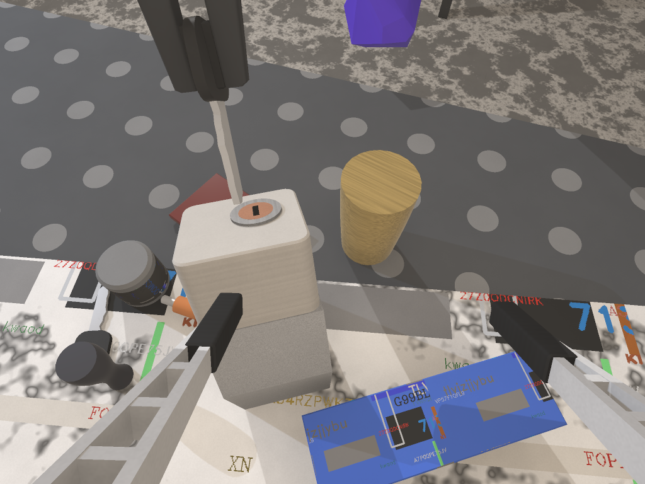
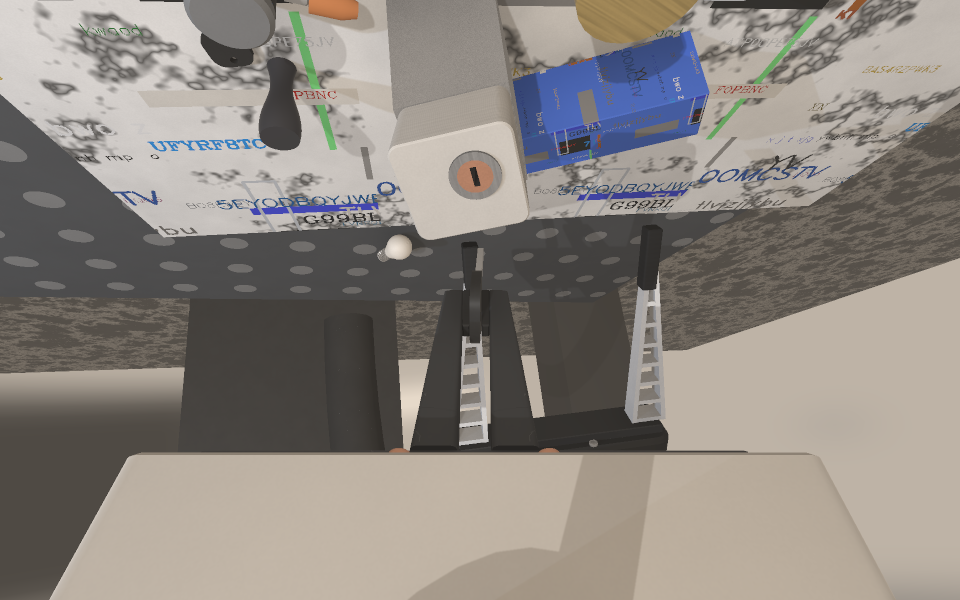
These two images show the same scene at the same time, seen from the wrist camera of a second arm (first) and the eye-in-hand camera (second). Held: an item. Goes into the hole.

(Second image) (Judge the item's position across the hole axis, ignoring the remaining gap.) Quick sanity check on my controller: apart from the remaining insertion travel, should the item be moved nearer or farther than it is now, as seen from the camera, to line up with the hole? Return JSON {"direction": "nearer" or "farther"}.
{"direction": "nearer"}
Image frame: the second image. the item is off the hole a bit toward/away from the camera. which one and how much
away, 25.5 mm
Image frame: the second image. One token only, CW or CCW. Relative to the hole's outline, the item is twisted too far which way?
CW
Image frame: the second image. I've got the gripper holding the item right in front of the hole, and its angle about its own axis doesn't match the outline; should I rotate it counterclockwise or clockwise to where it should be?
Rotate it 14° counterclockwise.
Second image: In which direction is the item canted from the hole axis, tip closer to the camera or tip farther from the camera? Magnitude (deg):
farther, 15°
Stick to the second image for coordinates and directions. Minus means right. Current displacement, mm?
-2.4 mm
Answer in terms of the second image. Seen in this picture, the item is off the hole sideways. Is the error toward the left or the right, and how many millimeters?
Toward the right, 2.4 mm
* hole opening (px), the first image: (255, 210)
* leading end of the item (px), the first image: (238, 203)
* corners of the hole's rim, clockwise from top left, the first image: (252, 206), (258, 205), (259, 214), (253, 216)
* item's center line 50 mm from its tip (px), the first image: (201, 28)
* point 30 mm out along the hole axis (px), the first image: (238, 137)
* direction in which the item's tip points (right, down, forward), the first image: [0.13, 0.93, 0.33]
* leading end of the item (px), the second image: (480, 254)
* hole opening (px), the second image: (475, 176)
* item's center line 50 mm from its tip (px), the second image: (474, 320)
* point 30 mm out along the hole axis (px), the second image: (474, 221)
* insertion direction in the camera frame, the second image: [0.00, -0.70, 0.71]
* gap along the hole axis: 16.6 mm
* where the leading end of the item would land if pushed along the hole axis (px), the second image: (480, 230)
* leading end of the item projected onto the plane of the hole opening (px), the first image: (249, 245)
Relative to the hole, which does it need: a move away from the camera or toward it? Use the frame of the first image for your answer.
away
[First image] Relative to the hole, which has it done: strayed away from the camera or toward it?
toward
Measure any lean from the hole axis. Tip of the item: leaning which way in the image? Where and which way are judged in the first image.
Left
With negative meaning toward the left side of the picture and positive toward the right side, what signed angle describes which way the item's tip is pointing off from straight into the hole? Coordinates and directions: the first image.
-2°
